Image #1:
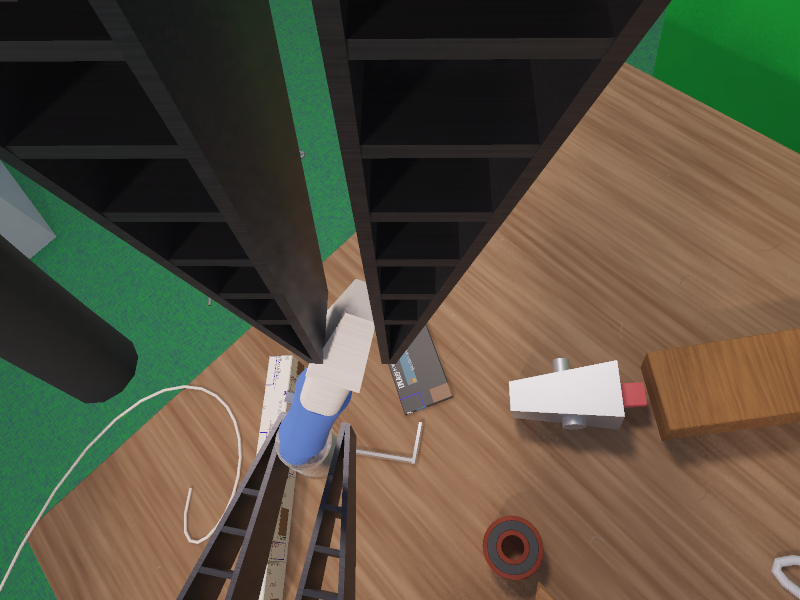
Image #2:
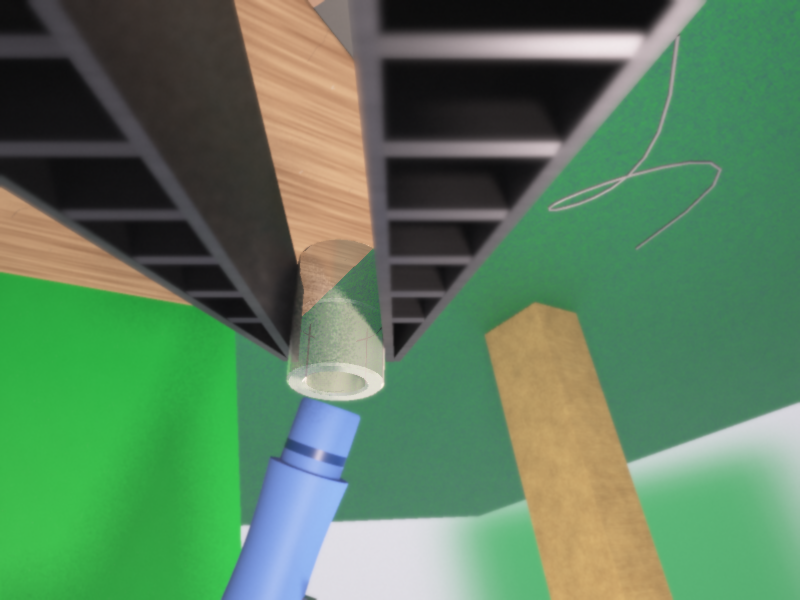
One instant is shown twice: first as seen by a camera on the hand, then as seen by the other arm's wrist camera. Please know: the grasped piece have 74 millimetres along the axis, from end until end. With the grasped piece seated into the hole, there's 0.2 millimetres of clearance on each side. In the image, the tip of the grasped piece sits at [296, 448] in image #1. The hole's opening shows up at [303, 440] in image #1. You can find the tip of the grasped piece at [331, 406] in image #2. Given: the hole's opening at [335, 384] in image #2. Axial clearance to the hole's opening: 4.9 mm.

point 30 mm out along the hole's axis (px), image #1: [276, 418]
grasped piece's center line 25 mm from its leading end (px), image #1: [313, 411]
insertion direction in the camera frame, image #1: [0.06, 0.38, 0.92]
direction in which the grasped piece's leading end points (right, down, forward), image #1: [-0.30, 0.54, 0.78]
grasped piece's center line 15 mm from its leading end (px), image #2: [298, 499]
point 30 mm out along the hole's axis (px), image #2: [324, 579]
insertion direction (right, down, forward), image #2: [0.00, -0.87, 0.49]
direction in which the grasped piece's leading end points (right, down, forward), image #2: [0.32, -0.93, 0.21]
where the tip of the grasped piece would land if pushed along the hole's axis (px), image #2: [333, 377]
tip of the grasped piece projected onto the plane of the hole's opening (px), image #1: [300, 451]
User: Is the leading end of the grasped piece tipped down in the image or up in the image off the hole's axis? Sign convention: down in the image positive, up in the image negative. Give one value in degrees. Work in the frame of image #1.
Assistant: +11.9
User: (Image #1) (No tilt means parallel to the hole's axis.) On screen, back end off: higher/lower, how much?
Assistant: Higher, 11.9°
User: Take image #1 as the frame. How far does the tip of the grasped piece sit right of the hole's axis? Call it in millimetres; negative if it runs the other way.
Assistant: -1
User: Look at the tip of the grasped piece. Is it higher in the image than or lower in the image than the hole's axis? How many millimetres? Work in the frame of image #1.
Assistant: 3 mm lower
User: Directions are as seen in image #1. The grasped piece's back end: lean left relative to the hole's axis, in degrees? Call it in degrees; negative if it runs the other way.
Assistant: -21.1
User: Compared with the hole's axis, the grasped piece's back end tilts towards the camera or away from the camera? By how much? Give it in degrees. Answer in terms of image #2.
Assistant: 18.5° away
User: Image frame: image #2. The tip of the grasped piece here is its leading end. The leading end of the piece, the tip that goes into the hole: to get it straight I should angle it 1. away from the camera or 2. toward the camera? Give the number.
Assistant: 1
